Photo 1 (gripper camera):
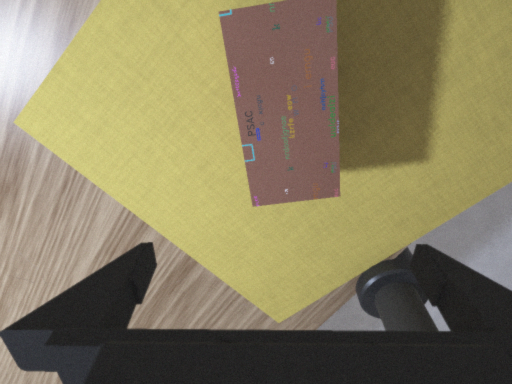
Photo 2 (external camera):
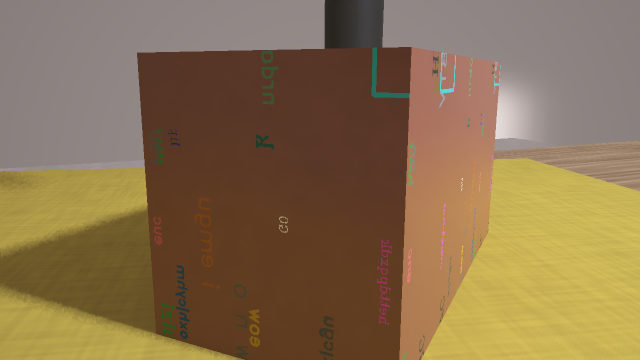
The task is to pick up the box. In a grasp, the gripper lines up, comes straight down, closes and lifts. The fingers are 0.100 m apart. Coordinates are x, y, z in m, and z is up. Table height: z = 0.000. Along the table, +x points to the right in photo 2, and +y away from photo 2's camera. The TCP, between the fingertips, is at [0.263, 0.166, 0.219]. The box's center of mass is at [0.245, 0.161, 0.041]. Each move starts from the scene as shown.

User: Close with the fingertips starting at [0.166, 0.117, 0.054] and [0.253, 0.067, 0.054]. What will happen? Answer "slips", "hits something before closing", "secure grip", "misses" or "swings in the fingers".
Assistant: slips

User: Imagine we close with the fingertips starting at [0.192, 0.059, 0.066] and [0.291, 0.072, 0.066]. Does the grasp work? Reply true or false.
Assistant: false

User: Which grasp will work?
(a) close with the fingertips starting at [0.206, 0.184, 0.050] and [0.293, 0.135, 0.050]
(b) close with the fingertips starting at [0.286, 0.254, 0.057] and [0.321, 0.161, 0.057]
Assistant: (a)
